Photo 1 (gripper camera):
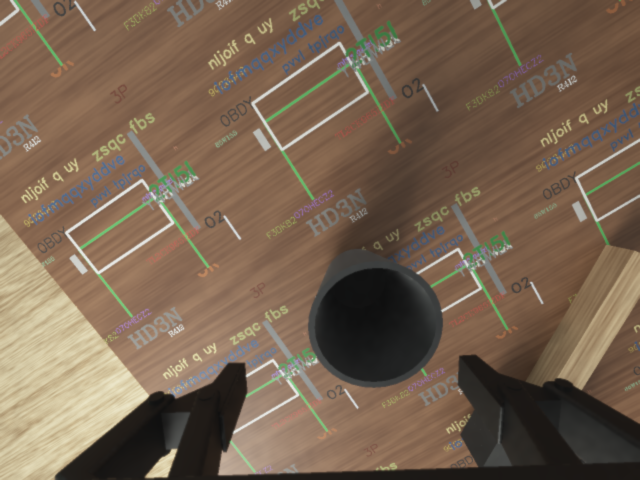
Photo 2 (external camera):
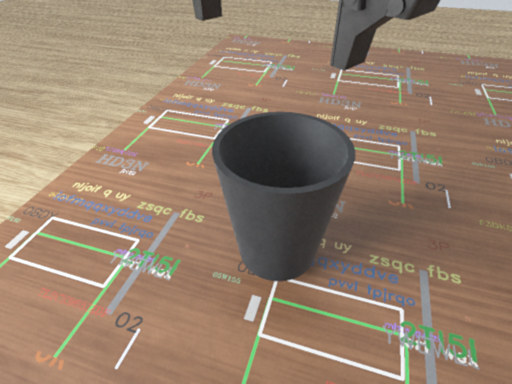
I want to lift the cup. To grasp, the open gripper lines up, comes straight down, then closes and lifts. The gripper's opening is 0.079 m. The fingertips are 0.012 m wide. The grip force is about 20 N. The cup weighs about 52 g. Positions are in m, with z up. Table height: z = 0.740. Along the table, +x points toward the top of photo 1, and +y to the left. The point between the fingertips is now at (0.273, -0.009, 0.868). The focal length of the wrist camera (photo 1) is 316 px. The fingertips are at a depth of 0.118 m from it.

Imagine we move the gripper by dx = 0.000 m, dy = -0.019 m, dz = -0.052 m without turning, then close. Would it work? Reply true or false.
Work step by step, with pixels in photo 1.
Open fingertips: (303, 318) and (450, 313)
Their height above the table: 0.076 m
Way in: clear.
The fingers overlap it by 0.006 m from their tips.
Width at the pads: 0.069 m
Once gripped, the pads press on it head-on.
Weight: about 52 g
Center of mass: (363, 297), 0.004 m horizontally from the middle of where it's gripped
The pads can hold that.
Answer: true

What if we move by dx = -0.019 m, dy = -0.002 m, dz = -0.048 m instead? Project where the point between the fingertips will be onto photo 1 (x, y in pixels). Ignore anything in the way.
(345, 353)

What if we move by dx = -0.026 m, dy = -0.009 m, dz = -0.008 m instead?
(370, 419)
